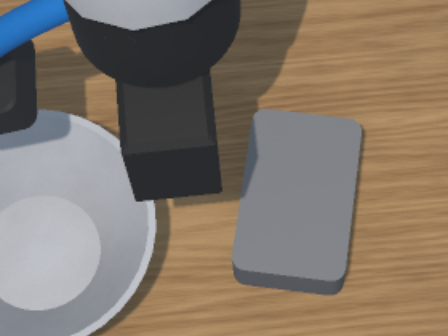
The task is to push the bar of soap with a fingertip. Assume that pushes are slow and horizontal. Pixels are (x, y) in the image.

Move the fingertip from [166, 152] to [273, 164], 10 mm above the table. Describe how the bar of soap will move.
It slides, and turns clockwise by about 15° (seen from above).
